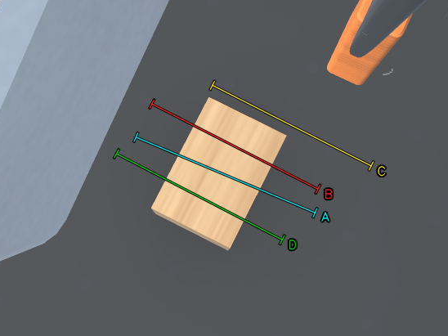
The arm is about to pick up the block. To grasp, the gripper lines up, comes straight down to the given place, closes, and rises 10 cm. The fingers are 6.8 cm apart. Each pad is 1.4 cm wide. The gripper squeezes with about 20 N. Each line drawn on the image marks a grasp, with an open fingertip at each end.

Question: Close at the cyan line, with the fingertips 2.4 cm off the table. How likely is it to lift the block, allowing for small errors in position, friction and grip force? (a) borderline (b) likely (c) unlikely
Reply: c
